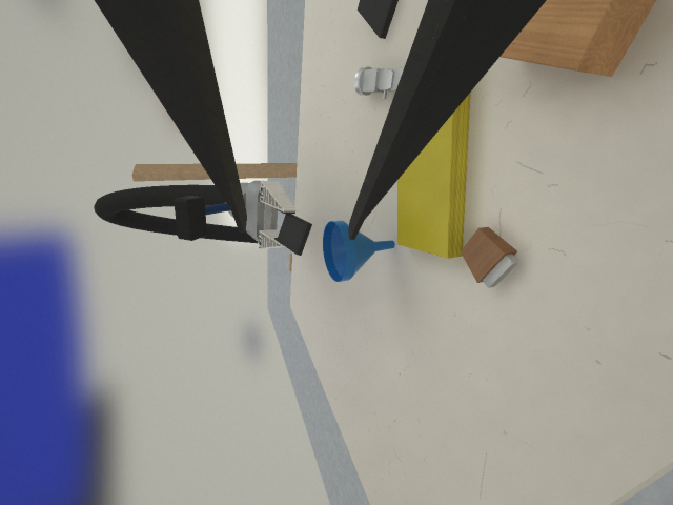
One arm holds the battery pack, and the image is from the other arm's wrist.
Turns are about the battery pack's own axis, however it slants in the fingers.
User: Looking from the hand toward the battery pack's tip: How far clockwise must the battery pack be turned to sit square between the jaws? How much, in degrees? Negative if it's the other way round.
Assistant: 17
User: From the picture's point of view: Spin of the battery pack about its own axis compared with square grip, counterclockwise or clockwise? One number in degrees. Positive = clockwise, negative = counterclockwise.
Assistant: 17
